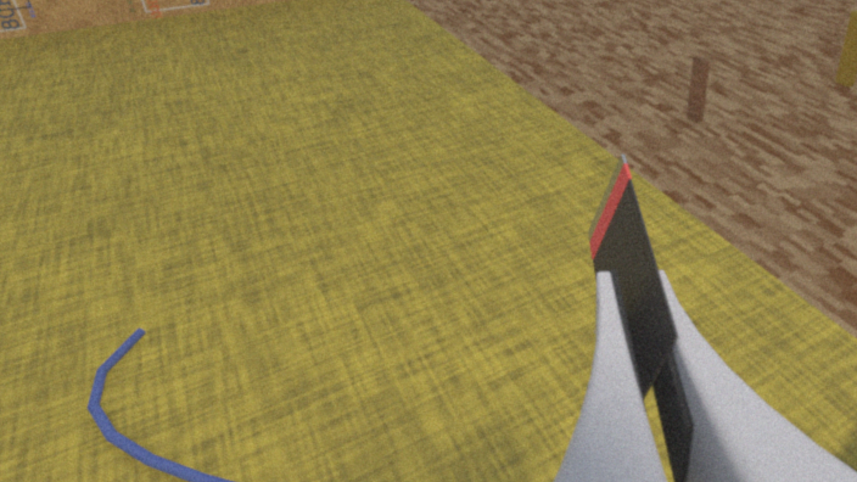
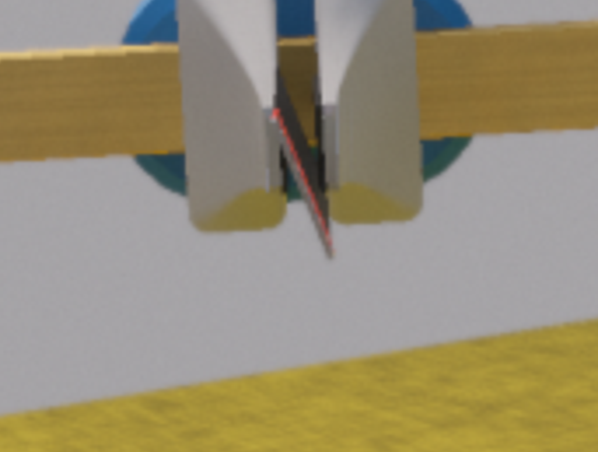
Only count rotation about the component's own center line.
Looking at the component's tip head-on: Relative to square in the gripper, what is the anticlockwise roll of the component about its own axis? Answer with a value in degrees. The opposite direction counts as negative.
19

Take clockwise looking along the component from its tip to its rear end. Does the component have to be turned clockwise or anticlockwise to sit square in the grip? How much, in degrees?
Clockwise, 19°

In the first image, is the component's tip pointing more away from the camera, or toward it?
Away

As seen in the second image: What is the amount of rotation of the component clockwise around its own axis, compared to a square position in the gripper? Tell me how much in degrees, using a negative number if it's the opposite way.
-19

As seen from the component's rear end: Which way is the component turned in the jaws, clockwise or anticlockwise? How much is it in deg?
Clockwise, 19°
